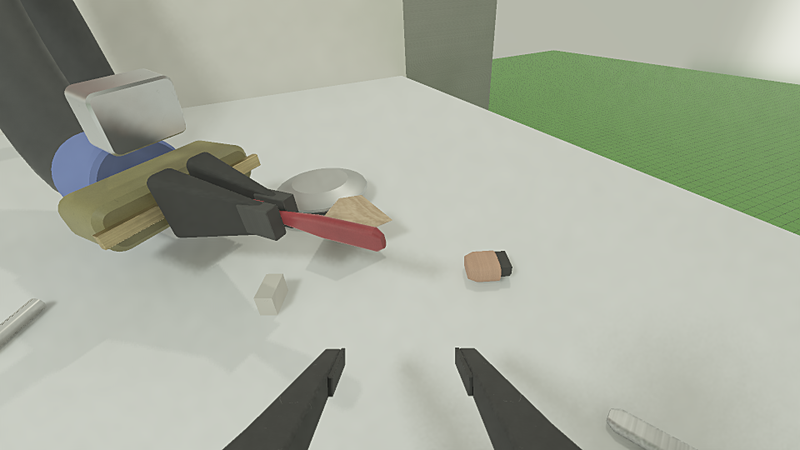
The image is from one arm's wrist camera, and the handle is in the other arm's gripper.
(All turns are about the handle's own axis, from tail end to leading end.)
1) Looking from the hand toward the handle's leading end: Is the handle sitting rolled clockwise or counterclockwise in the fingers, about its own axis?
clockwise
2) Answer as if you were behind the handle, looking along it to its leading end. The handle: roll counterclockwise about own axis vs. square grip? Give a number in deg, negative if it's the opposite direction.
-7
